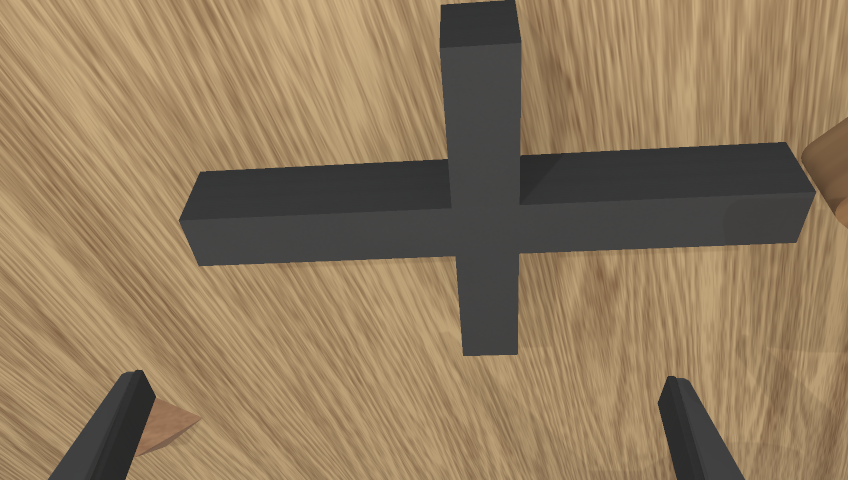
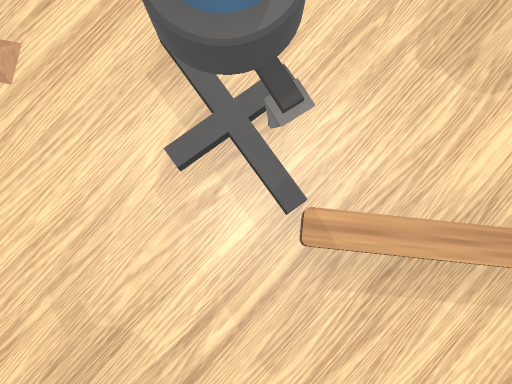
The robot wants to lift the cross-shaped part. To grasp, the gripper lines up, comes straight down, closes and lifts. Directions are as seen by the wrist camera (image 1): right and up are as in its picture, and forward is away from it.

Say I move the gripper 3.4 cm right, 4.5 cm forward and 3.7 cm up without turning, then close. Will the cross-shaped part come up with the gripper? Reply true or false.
false

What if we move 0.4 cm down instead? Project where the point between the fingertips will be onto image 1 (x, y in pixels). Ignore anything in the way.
[402, 408]

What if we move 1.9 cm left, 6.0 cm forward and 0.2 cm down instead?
[337, 344]

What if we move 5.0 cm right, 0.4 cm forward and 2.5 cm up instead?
[679, 245]

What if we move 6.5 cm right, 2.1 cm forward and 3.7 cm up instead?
[719, 183]

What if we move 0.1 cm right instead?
[407, 385]

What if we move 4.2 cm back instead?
[390, 464]
